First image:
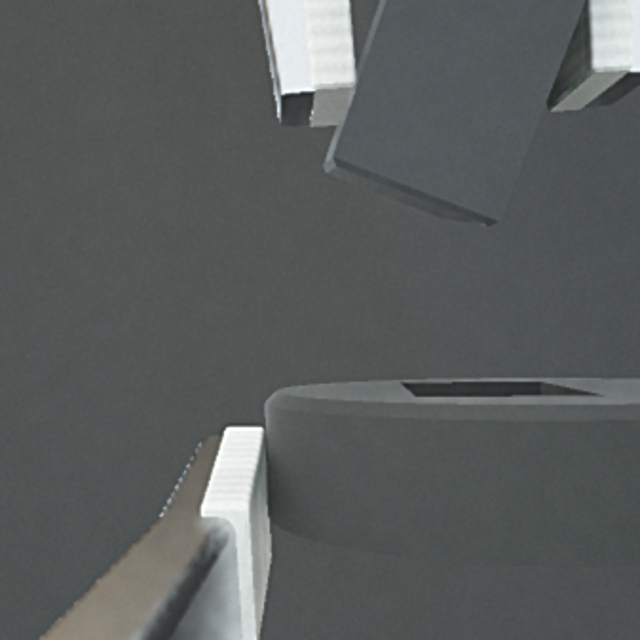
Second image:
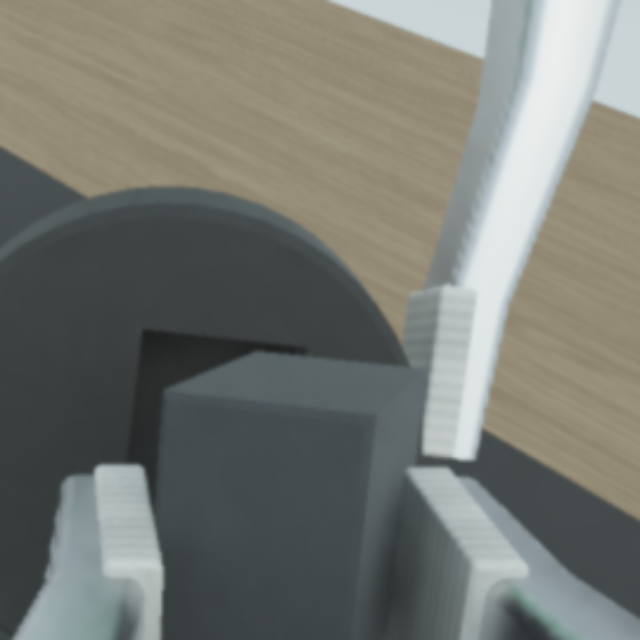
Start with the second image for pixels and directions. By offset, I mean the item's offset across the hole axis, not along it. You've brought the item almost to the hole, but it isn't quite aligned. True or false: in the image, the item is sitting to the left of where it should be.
False

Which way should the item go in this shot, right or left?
It should go left.

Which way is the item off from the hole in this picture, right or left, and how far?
Right, 16.2 mm

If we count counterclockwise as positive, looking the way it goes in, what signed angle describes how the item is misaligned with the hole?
5°

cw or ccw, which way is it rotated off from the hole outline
ccw

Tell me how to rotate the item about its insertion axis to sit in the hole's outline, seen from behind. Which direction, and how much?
Clockwise, 5 degrees

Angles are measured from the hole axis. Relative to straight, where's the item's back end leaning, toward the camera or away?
It's leaning toward the camera.

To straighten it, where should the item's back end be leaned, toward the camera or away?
It should be leaned away from the camera.

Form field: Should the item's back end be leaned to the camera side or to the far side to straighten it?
The back end should be leaned 14° to the far side.

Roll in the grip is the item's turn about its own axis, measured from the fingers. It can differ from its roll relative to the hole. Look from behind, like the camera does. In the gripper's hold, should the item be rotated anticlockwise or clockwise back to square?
It should be rotated anticlockwise by 2 degrees.

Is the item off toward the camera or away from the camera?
toward the camera

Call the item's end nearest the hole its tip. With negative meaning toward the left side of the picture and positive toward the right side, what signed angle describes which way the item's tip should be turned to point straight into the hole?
-17°

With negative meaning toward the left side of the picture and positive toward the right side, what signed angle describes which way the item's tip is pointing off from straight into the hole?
+17°

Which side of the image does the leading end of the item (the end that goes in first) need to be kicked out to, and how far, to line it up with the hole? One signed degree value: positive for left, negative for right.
17°
